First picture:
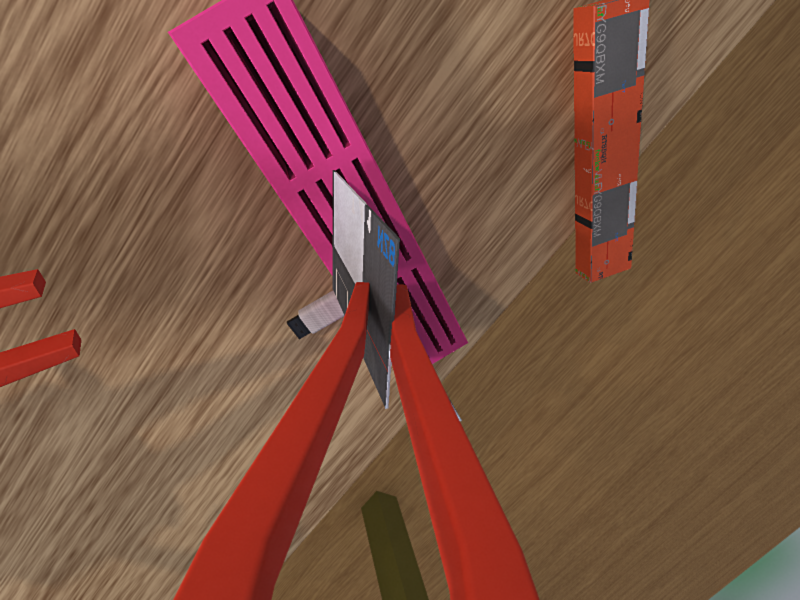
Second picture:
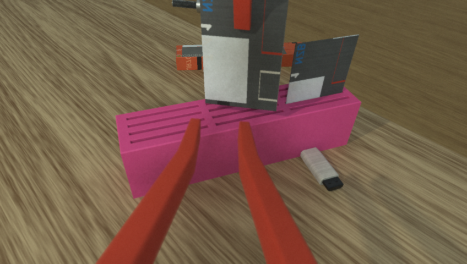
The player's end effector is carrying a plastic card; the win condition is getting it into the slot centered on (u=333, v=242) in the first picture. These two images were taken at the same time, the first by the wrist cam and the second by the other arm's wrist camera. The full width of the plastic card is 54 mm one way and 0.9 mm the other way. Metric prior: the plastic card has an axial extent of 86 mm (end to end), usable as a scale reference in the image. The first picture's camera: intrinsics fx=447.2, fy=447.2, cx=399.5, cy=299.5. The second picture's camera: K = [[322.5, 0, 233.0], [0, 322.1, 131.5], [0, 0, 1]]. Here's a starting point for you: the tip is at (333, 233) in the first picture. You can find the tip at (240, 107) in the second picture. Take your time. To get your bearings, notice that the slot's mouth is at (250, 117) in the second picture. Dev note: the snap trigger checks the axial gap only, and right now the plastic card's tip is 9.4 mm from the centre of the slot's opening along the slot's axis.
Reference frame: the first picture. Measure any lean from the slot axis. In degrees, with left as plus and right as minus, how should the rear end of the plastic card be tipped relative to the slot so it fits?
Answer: +2.7°

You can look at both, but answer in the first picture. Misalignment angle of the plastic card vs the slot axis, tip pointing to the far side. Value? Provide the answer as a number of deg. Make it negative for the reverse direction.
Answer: 0.5

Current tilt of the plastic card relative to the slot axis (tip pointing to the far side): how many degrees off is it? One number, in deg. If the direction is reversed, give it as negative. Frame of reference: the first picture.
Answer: 0.5

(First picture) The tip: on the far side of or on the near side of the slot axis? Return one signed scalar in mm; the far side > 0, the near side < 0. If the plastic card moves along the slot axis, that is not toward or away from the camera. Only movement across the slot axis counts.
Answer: -8.2

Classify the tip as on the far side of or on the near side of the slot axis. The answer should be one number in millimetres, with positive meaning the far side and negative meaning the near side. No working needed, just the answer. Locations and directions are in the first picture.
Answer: -8.2

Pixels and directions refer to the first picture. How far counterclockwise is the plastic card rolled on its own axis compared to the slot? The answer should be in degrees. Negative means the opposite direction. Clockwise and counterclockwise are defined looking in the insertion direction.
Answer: -30.6

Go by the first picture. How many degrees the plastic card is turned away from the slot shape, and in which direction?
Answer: 30.6° clockwise
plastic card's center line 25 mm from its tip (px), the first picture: (345, 253)
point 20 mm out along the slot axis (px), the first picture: (340, 259)
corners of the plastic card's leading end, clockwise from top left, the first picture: (332, 173), (334, 173), (334, 286), (332, 286)
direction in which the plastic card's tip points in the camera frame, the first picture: [-0.31, -0.44, 0.84]
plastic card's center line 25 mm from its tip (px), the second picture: (241, 77)
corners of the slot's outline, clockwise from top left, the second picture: (215, 123), (282, 109), (284, 111), (216, 125)
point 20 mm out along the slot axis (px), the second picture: (252, 95)
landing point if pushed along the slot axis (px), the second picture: (239, 116)
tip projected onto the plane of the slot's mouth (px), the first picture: (330, 225)
